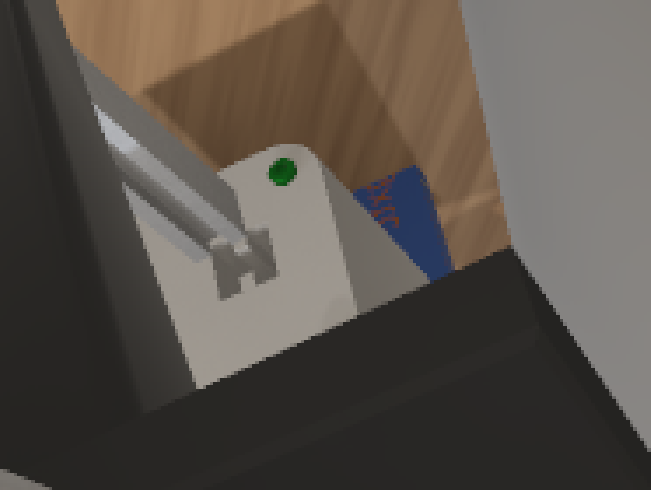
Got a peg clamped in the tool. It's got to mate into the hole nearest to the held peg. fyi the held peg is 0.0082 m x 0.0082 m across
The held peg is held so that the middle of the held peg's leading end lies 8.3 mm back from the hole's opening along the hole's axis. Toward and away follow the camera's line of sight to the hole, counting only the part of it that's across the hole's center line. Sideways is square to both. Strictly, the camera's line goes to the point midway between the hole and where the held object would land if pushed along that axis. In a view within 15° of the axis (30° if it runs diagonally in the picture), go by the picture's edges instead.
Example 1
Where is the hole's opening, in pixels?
x=243, y=261
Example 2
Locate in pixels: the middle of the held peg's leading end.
x=217, y=227
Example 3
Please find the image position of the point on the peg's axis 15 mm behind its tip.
x=158, y=178
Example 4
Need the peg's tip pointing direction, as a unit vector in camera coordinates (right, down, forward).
[0.58, 0.47, 0.67]
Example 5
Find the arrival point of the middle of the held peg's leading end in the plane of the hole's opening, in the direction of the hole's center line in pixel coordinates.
x=245, y=253
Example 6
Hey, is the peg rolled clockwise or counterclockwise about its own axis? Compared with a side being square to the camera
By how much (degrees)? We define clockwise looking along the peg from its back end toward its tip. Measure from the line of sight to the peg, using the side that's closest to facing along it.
Clockwise, 28°
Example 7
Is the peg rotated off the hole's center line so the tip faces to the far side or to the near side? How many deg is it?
0°
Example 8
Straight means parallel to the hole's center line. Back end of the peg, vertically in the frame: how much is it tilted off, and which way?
2°, down
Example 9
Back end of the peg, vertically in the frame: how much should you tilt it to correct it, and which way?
2°, up
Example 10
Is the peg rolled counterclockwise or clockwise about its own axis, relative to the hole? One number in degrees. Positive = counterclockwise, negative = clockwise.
+3
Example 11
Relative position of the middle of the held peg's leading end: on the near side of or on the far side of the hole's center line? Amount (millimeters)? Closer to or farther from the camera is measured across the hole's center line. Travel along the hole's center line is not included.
Far side, 0.7 mm
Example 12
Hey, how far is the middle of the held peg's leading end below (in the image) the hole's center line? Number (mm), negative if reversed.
-1.0
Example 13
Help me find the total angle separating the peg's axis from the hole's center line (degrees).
2°
